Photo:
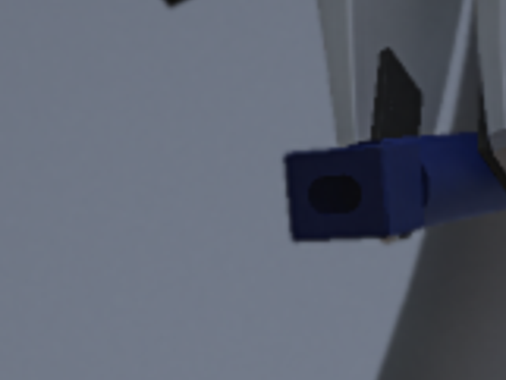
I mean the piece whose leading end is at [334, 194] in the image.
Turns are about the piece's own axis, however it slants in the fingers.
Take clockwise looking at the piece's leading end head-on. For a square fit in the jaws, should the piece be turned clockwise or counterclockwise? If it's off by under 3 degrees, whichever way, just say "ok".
Counterclockwise
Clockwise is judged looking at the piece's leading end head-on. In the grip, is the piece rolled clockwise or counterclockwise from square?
Clockwise
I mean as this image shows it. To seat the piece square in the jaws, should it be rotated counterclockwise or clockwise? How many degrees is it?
Counterclockwise, 16 degrees
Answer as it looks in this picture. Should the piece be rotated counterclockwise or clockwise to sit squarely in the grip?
Counterclockwise
